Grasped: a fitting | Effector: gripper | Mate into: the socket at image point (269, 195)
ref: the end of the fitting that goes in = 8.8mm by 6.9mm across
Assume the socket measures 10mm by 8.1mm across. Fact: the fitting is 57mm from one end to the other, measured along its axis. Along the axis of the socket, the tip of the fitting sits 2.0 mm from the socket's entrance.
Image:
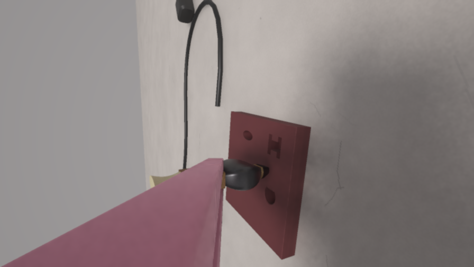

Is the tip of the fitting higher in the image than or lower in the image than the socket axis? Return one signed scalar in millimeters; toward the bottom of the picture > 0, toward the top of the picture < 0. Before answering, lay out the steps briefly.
Tip at (266, 169), socket at (269, 195)
Gap along the axis ≈ 2.0 mm
Pushed straight in, it lands at (269, 168)
Its miss has a component of 25.8 px toward the top of the picture
Scale that way ≈ 1.91 px/mm
Offset = 25.8 / 1.91 = 13.5 mm
So: -13.5

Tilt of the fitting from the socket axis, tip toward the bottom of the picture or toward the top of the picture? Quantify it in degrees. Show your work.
Tip at (266, 169)
50 mm back along its center line: (170, 183)
If it were straight, that would be at (170, 180)
The difference has a component of 3.1 px toward the bottom of the picture
At about 2.35 px/mm, that's 3.1 / 2.35 = 1.3 mm
Its back end leans asin(1.3 / 50) = 1° that way, so its tip points toward the top of the picture
So: up, 1°

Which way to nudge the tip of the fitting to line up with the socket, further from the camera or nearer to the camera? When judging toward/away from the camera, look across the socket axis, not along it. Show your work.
Tip at (266, 169), socket at (269, 195)
Gap along the axis ≈ 2.0 mm
Pushed straight in, it lands at (269, 168)
Its miss has a component of 4.5 px nearer to the camera
Scale that way ≈ 1.05 px/mm
Offset = 4.5 / 1.05 = 4.3 mm
So: further
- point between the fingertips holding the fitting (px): (216, 173)
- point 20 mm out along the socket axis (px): (236, 200)
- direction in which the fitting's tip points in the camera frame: [0.89, -0.05, 0.46]
